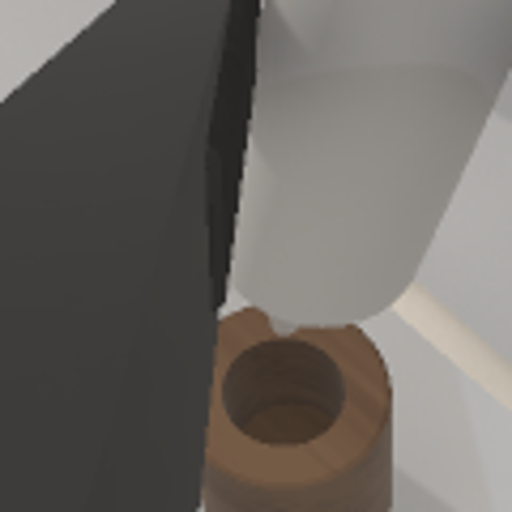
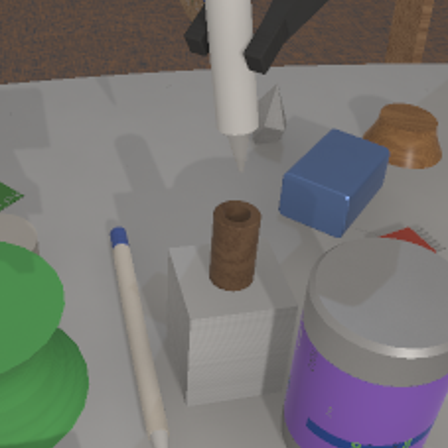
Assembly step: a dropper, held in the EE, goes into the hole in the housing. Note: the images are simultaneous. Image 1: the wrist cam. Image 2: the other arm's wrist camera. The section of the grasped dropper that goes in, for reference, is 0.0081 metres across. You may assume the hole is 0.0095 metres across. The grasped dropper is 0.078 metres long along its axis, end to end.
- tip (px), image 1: (283, 325)
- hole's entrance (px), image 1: (283, 391)
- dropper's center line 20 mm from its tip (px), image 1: (324, 211)
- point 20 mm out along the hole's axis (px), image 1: (271, 295)
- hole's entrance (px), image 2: (237, 213)
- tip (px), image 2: (241, 171)
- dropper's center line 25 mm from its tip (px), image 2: (235, 102)
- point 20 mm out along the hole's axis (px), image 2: (242, 165)
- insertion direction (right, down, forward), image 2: [-0.07, 0.76, 0.64]
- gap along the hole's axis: 16.8 mm
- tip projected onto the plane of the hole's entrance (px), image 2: (237, 211)
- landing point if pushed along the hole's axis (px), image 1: (293, 404)

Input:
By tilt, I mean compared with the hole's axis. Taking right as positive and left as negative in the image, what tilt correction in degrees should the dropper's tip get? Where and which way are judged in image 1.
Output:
10°

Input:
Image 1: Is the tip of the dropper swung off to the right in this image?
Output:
No.

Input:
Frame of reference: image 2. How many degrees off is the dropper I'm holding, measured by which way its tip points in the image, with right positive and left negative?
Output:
9°

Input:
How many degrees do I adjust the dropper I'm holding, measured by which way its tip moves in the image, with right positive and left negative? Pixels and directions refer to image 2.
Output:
-9°
